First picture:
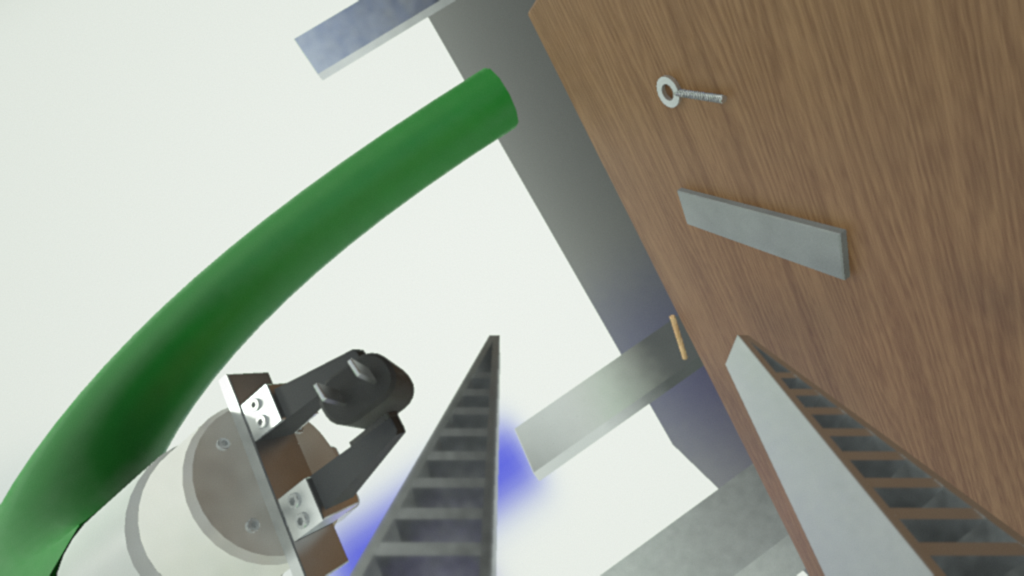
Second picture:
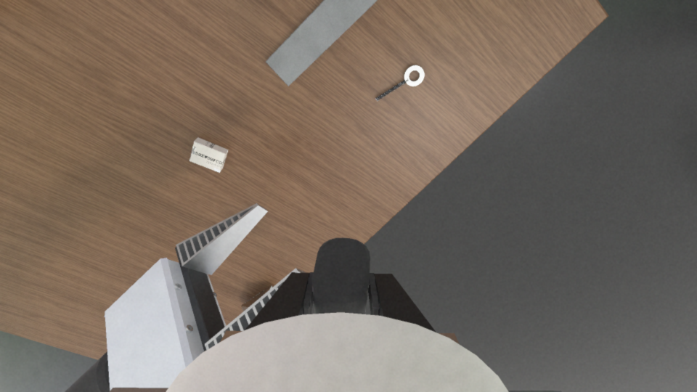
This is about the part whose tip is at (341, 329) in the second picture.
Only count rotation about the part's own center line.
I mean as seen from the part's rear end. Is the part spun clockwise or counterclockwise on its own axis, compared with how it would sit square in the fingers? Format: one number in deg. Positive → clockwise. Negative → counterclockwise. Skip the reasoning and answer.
+5
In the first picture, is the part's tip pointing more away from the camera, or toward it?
Toward
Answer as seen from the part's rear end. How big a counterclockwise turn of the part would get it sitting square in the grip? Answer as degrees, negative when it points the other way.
+5
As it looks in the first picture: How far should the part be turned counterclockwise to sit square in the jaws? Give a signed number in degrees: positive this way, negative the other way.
-5
